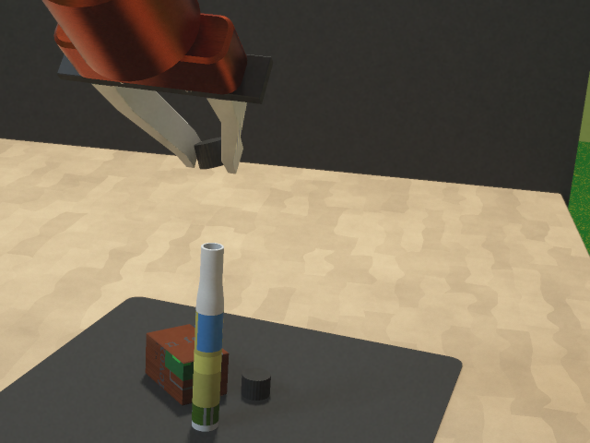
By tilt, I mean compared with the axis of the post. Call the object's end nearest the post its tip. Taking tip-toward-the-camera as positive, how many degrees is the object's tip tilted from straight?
6.7 degrees

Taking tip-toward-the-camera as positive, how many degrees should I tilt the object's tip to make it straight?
-6.7 degrees

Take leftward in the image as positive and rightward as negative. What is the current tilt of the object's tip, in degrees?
-16.0°

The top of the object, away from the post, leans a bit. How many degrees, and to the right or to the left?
16.0° to the left

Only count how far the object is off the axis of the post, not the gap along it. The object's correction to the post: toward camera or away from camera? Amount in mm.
Toward camera, 4.7 mm.

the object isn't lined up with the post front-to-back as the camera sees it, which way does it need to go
forward, toward the camera

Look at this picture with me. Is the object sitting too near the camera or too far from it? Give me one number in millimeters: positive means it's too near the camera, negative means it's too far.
-4.7 mm
